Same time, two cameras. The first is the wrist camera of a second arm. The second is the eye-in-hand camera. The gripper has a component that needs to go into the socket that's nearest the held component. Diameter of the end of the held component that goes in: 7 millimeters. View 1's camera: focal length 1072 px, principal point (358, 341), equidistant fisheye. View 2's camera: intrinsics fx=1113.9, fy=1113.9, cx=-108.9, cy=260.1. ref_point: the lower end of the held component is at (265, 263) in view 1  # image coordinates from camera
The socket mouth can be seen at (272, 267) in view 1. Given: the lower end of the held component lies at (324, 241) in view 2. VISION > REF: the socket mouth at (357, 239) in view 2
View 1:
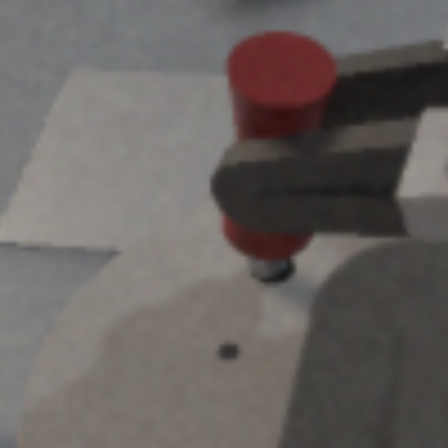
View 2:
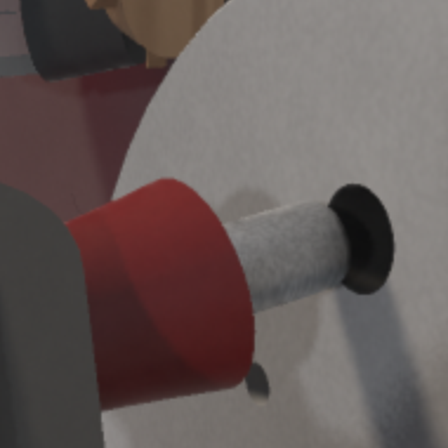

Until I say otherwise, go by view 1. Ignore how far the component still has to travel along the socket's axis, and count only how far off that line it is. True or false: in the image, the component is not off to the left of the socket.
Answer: False
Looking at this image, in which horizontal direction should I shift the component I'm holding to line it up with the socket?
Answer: To the right.
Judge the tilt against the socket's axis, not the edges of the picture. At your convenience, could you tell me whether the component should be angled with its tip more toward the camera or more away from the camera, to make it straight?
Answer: Toward
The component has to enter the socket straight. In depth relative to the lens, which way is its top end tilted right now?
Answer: Toward the lens
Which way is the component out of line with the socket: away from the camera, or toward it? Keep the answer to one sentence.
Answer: It is out of line toward the camera.
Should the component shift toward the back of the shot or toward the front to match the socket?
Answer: Toward the back
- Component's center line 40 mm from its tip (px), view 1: (278, 103)
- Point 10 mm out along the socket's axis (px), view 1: (271, 227)
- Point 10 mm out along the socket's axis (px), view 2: (235, 255)
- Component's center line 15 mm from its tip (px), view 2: (146, 298)
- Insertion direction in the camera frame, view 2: [0.97, -0.12, 0.21]
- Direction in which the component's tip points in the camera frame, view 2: [0.94, -0.28, 0.20]
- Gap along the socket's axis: 0.002 m
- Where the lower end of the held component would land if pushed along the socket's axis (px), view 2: (345, 239)
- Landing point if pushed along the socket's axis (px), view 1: (265, 270)
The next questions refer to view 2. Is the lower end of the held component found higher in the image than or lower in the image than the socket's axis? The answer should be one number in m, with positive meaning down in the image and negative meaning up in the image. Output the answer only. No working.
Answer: 0.000
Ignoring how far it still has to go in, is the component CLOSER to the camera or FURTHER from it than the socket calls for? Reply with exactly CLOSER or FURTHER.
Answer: FURTHER
